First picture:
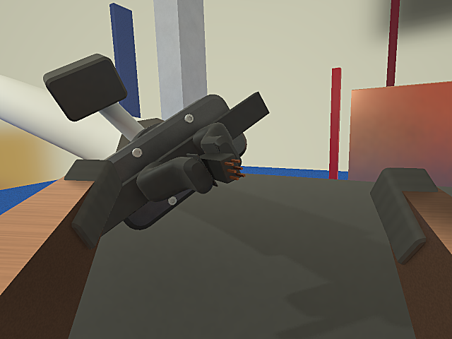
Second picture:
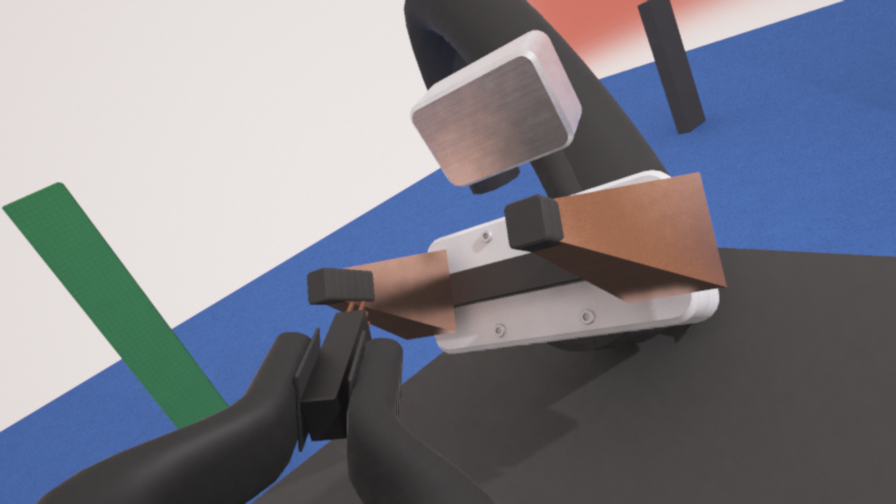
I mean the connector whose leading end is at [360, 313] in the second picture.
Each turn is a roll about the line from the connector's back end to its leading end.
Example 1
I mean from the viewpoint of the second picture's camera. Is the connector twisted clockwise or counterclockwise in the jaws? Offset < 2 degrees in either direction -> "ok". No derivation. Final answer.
Counterclockwise
